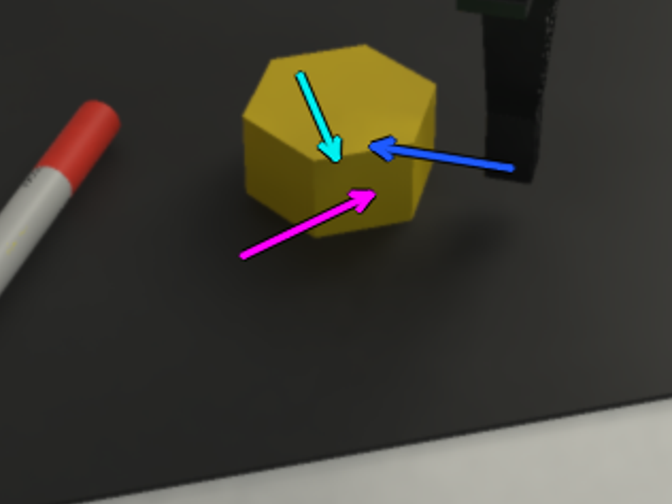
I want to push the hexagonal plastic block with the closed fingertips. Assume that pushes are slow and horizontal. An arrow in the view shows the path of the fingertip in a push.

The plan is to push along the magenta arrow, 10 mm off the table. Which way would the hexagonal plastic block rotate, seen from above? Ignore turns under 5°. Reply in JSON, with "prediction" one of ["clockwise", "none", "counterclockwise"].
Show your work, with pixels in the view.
The push goes from [243, 255] to [370, 194].
In the view, it goes mostly right.
The center of mass is at [340, 138]. Projected to the push's height, it's at [340, 155].
The push's line passes below the center of mass.
Pushing right, below the center of mass, turns it counterclockwise.
Answer: {"prediction": "counterclockwise"}
